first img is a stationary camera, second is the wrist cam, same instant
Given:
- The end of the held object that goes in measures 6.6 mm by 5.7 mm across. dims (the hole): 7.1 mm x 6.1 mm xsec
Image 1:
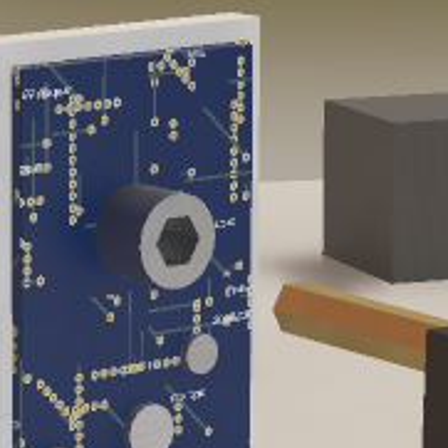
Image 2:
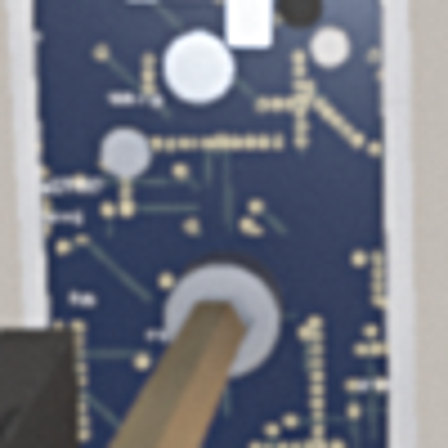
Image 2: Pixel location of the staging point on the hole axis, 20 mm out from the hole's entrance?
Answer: (206, 366)
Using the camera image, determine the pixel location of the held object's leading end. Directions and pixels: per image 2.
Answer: (213, 328)
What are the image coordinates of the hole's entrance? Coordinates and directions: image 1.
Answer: (177, 241)
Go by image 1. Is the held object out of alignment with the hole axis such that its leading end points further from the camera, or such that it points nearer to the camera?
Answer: Nearer
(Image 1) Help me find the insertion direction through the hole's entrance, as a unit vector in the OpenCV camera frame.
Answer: [-0.58, -0.11, 0.81]
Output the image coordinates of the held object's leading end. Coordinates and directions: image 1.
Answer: (290, 305)
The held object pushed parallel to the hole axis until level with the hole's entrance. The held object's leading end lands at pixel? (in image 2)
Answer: (229, 281)
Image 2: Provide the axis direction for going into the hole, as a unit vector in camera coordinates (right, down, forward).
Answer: [0.01, -0.20, 0.98]
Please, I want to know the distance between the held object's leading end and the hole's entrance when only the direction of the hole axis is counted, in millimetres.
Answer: 22.3 mm
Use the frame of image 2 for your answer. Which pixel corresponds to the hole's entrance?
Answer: (221, 321)
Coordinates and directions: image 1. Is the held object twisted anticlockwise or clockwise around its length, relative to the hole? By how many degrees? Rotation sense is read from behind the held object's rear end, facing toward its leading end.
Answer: Clockwise, 1.7°
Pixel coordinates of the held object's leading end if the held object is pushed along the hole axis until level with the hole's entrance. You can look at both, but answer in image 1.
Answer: (171, 276)
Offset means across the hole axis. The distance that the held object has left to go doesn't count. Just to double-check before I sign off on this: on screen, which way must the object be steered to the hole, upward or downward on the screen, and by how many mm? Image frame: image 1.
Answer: Upward, 4.4 mm
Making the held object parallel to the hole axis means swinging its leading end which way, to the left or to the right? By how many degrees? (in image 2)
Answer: Left, 1.5°
